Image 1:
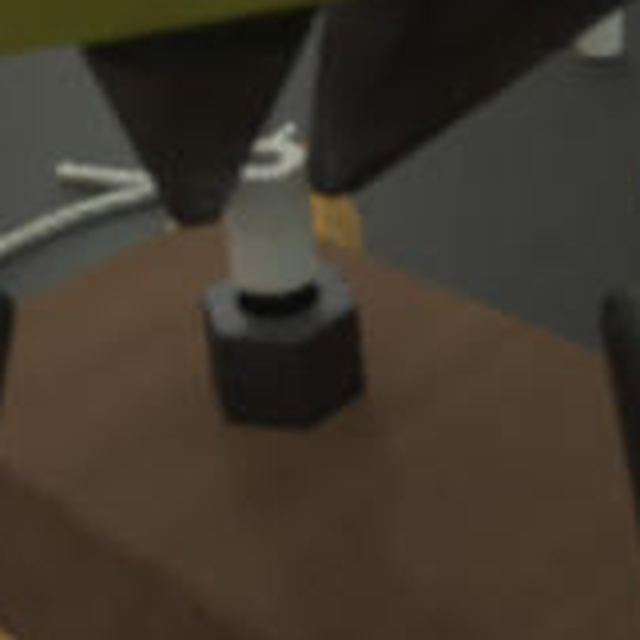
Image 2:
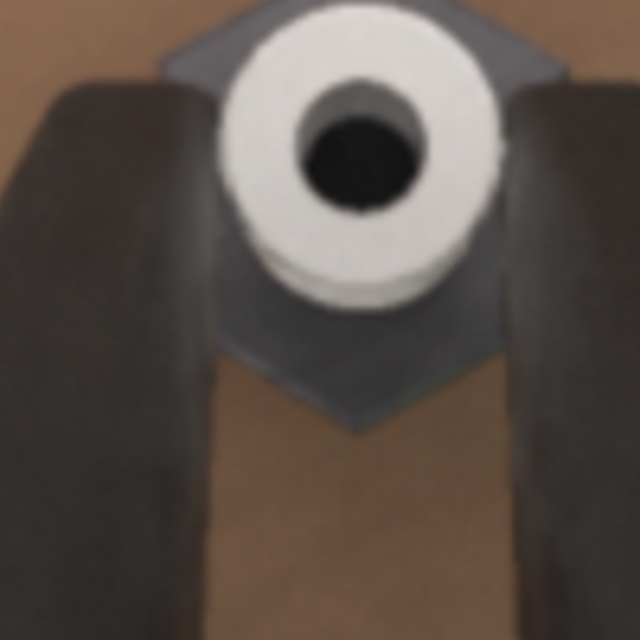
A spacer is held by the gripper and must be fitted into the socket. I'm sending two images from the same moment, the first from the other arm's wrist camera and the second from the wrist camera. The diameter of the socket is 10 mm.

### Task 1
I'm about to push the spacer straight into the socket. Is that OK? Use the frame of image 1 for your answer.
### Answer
Yes. It's lined up and straight, so guide it straight in.
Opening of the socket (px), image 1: (278, 297)
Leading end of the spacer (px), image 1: (275, 270)
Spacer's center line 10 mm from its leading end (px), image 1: (266, 192)
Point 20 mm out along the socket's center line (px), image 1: (260, 139)
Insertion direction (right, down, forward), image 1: [0.09, 0.93, 0.35]
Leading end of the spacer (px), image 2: (360, 177)
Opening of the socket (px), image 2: (360, 183)
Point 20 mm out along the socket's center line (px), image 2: (360, 140)
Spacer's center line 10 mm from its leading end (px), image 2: (360, 156)
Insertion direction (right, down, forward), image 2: [0.00, 0.27, 0.96]
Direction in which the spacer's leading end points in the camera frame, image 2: [0.00, 0.27, 0.96]
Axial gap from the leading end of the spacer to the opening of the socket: 3.5 mm
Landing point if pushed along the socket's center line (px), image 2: (360, 183)
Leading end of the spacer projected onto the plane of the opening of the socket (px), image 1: (278, 297)
